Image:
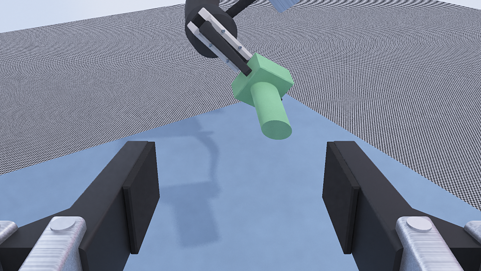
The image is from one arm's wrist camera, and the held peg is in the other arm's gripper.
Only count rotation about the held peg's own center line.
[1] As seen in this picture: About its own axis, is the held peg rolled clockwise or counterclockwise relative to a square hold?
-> counterclockwise

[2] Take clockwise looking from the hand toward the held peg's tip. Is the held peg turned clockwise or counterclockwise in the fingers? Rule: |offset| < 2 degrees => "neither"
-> clockwise
